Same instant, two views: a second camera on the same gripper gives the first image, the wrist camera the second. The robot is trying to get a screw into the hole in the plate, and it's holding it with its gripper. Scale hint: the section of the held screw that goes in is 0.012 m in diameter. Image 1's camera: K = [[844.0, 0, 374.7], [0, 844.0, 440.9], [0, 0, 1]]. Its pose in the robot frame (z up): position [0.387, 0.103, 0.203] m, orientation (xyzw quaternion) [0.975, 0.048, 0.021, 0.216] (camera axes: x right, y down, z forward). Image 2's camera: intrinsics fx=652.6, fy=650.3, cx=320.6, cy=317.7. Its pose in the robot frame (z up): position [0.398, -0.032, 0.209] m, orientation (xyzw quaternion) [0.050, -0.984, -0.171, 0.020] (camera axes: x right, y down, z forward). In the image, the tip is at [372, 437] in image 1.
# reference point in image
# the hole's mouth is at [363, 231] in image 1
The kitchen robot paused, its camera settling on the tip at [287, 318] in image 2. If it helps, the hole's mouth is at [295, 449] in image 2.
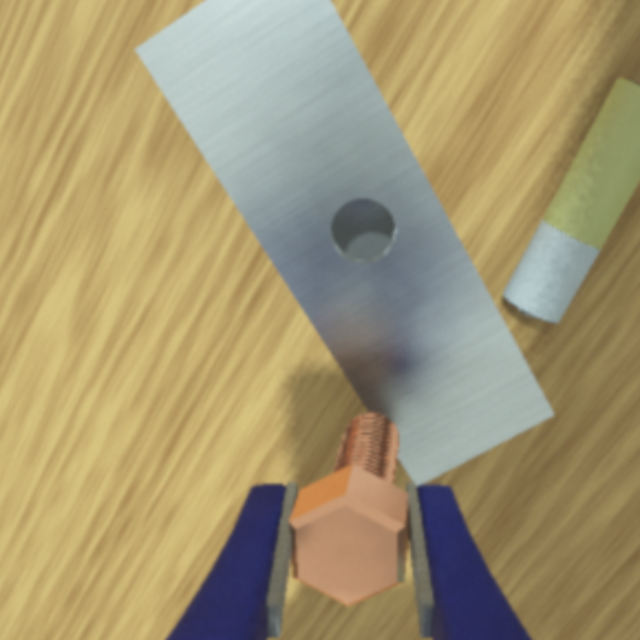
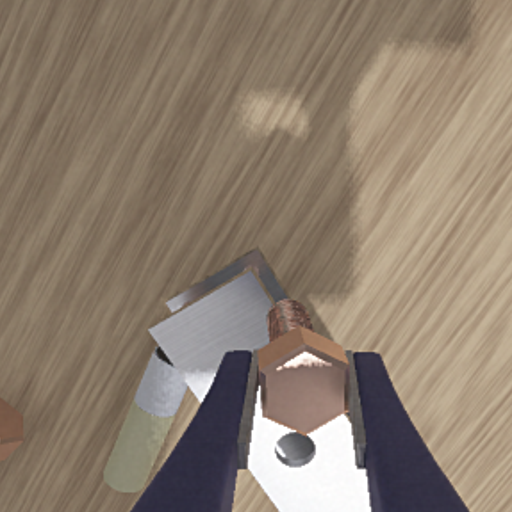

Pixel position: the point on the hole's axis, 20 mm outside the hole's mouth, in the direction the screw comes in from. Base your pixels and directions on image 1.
[364, 255]

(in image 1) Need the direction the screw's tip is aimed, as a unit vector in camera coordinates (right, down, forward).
[0.09, -0.42, 0.90]

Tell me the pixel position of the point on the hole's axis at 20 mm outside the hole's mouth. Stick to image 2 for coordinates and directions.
[294, 488]

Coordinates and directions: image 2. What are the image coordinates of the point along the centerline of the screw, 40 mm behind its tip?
[302, 380]

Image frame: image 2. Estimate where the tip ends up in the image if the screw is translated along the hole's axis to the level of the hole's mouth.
[288, 316]

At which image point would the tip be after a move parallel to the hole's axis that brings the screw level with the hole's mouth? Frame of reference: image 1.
[372, 433]

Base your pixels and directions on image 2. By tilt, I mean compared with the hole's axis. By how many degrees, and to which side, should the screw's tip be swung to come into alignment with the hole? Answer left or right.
6 degrees, right

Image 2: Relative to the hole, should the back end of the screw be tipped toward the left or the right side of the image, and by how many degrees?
Toward the left side, 6 degrees

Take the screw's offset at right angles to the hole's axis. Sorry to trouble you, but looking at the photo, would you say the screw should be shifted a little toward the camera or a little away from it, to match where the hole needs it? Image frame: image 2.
away

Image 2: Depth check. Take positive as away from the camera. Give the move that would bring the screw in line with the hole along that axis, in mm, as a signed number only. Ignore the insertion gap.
+42.4

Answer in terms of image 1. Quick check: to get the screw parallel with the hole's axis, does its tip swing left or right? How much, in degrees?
Left, 6°
